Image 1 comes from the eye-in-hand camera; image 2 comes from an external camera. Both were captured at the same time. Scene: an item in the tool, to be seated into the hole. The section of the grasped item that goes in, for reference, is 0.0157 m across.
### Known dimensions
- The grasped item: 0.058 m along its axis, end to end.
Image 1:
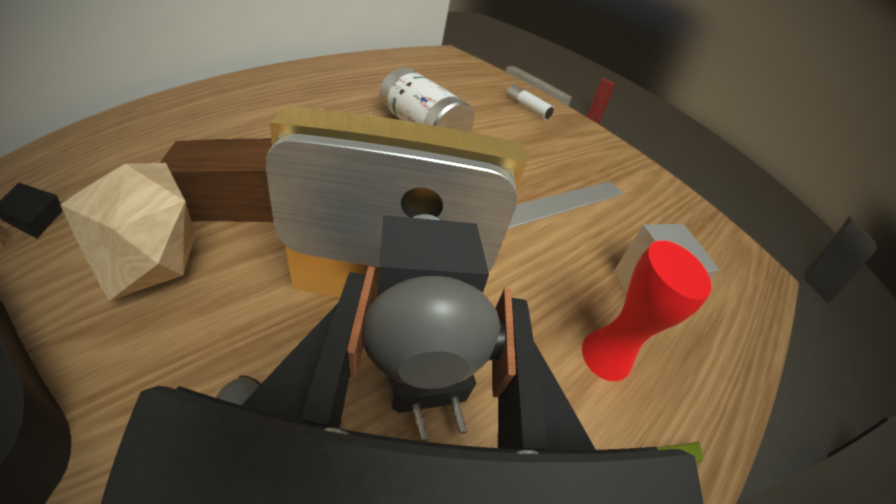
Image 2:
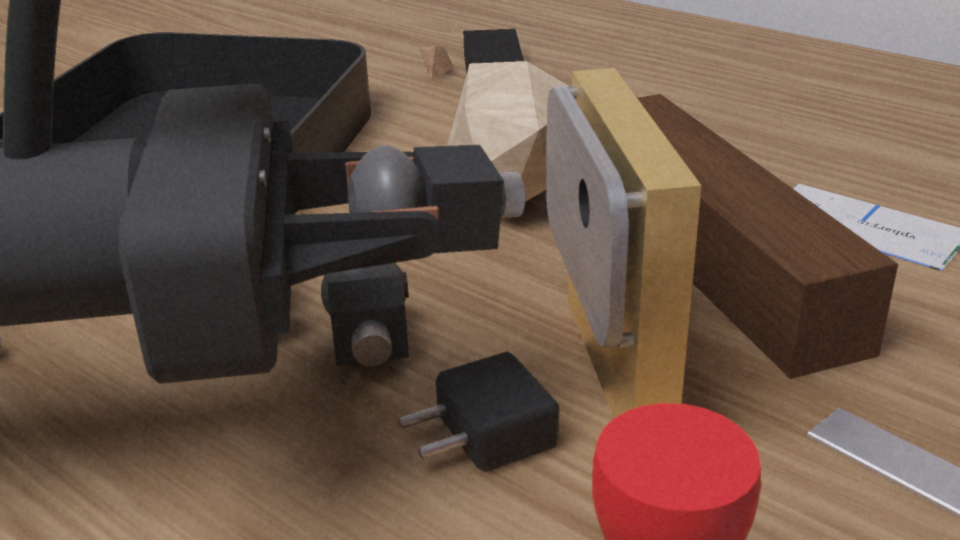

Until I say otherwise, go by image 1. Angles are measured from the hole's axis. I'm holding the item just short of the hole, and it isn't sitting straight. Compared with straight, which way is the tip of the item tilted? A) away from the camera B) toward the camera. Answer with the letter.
A

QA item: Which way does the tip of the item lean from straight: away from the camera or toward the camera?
The tip leans 6° away from the camera.

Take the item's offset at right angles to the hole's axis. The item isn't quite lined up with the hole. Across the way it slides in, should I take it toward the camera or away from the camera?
away

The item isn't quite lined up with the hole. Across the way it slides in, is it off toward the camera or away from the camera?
toward

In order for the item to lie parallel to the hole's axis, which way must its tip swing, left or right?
Right

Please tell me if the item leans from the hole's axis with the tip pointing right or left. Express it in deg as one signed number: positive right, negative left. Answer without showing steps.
-7
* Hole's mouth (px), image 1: [421, 204]
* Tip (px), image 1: [424, 231]
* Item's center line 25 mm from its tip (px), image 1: [427, 280]
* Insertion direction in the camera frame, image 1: [0.05, -0.70, 0.71]
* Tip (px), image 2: [518, 194]
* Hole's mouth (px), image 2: [584, 203]
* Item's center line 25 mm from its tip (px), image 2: [448, 198]
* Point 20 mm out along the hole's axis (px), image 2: [528, 208]
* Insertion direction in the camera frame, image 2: [0.99, -0.09, 0.10]
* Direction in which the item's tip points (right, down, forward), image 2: [0.96, -0.07, 0.26]
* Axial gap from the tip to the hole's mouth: 24.1 mm
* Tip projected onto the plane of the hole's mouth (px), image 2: [586, 188]
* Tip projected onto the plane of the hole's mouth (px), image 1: [430, 192]
